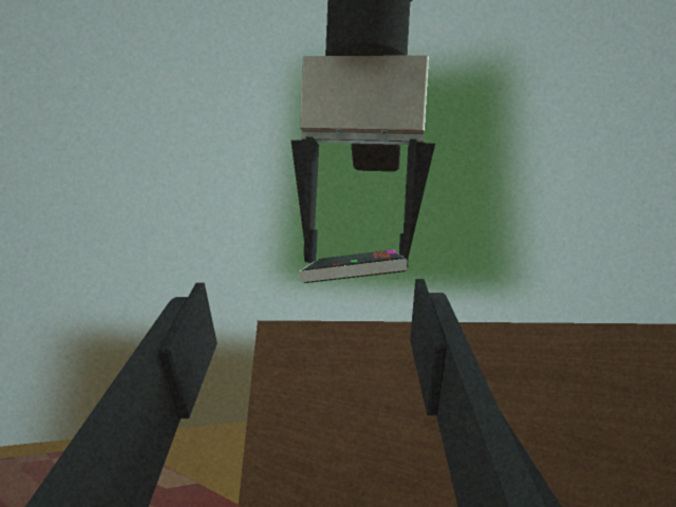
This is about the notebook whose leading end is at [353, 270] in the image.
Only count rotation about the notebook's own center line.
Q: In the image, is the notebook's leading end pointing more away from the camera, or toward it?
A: toward

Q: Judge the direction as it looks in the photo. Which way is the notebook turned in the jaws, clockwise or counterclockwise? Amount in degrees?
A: 10° counterclockwise

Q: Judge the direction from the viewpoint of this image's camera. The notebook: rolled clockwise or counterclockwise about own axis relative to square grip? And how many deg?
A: 10° counterclockwise
